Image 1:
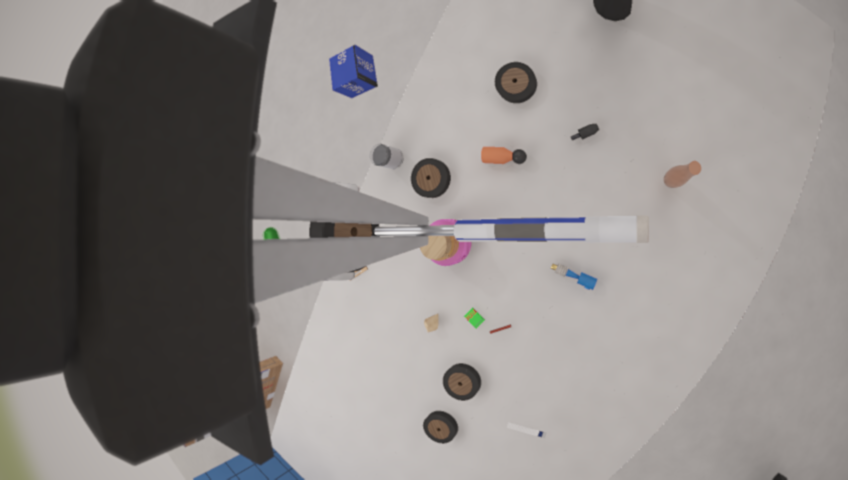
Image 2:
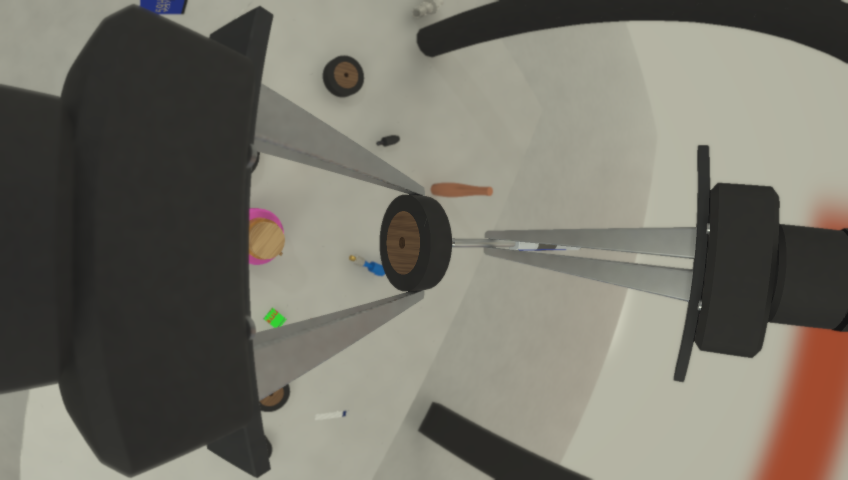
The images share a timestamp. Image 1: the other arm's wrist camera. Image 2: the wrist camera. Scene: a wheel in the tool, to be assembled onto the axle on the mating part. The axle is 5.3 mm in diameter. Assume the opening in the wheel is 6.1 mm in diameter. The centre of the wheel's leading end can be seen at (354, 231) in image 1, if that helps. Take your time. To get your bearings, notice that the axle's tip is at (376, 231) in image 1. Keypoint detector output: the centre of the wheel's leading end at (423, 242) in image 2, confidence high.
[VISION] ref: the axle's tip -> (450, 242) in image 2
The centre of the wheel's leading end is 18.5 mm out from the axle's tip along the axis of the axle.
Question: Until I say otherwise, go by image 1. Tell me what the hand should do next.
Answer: It's lined up and straight, so slide it straight on.
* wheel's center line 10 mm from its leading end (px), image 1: (343, 232)
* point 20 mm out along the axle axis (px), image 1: (352, 231)
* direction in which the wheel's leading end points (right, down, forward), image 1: [0.82, 0.00, -0.57]
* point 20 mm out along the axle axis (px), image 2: (421, 242)
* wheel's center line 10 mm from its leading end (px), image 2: (407, 242)
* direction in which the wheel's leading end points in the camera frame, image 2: [0.82, 0.01, 0.57]
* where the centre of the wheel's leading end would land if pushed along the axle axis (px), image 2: (450, 243)
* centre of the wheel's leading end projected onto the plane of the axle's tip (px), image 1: (376, 231)
